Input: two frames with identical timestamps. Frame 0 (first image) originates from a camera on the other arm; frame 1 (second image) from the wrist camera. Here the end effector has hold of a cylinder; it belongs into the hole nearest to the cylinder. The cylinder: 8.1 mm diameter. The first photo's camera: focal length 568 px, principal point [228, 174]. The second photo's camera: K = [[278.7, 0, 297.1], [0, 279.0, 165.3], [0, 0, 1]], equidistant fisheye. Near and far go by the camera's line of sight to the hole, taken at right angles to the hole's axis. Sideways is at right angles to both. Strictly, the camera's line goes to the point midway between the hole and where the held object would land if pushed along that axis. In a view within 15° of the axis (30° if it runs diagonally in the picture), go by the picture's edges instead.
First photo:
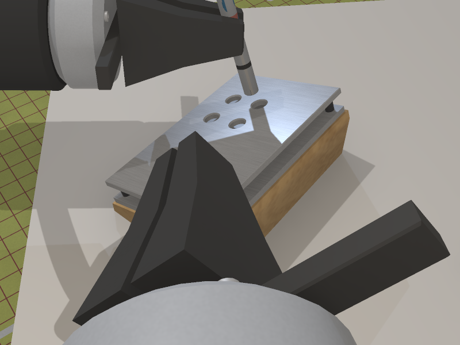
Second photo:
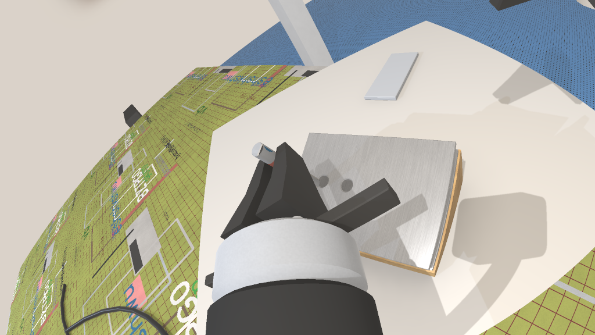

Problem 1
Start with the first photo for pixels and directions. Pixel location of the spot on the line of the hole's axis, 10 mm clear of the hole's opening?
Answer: [254, 88]
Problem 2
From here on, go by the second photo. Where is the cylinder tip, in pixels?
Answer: [314, 183]
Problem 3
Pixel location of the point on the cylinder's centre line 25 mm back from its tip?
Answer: [292, 170]
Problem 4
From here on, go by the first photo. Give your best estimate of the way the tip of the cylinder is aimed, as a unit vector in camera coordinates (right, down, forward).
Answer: [0.27, 0.76, 0.59]
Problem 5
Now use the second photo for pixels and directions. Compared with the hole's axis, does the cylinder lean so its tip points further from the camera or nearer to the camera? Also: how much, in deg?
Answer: 0°
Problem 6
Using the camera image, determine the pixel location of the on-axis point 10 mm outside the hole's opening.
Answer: [314, 176]
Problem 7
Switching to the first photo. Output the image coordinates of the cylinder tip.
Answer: [251, 92]
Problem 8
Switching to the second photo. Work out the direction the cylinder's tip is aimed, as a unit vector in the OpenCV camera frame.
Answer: [0.58, 0.36, 0.73]
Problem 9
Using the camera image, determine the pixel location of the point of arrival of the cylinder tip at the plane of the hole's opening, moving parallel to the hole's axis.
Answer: [319, 186]
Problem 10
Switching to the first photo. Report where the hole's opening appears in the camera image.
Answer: [259, 104]
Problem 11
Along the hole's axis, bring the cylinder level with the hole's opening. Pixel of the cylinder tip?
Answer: [254, 101]
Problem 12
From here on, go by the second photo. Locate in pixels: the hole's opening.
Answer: [322, 181]
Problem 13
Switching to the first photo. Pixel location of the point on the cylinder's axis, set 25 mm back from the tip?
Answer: [239, 51]
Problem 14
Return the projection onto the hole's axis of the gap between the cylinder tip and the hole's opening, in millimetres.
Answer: 6.4
